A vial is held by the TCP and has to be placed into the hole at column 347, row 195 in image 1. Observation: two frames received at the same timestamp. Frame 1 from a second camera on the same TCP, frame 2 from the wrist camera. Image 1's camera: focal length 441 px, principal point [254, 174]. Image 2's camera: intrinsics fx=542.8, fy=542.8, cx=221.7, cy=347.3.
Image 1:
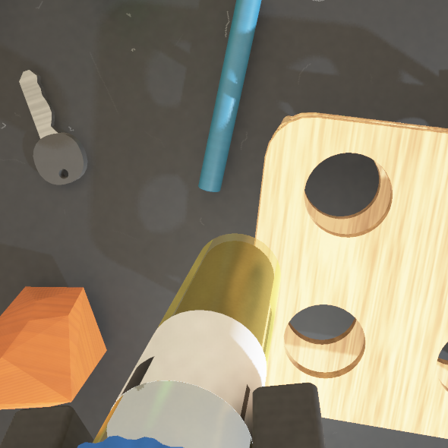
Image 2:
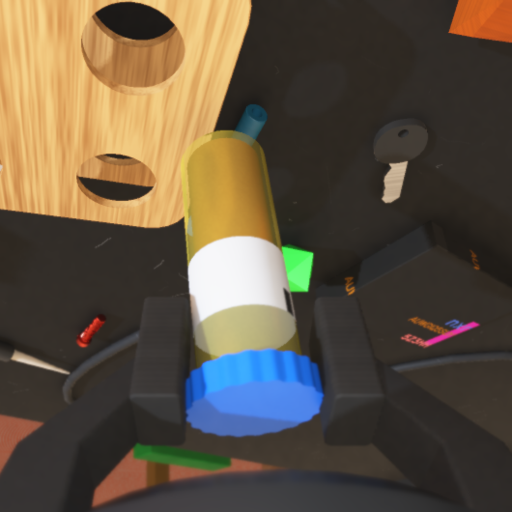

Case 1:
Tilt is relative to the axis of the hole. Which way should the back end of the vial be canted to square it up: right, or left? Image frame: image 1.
It should be canted right.
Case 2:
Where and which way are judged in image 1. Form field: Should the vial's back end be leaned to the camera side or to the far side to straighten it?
The back end should be leaned 5° to the camera side.
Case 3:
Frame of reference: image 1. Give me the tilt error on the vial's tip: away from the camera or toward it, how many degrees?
Toward the camera, 5°
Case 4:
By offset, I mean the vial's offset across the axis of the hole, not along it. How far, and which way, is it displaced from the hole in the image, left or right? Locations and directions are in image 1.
31.9 mm left
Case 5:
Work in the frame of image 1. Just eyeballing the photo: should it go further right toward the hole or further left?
It should go further right.
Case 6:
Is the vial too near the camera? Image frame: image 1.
No
